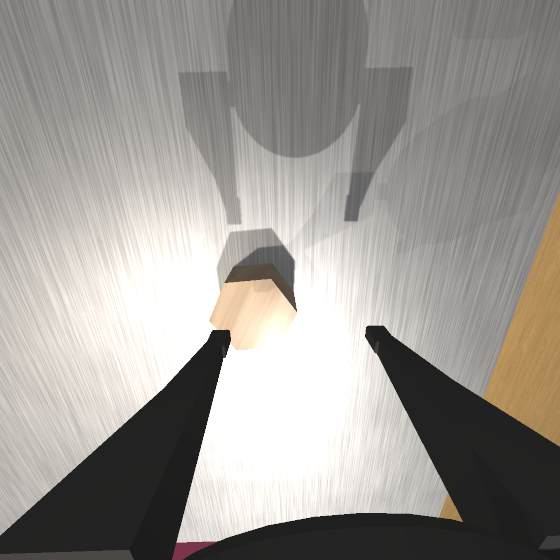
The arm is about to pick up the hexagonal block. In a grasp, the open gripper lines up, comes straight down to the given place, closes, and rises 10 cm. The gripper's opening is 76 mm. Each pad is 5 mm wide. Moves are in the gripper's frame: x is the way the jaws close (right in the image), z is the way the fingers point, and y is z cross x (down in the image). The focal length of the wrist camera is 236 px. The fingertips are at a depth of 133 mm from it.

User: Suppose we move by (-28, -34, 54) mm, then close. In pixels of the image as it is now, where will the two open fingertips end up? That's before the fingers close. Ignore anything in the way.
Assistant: (200, 254) and (305, 251)

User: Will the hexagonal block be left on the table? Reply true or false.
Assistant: true
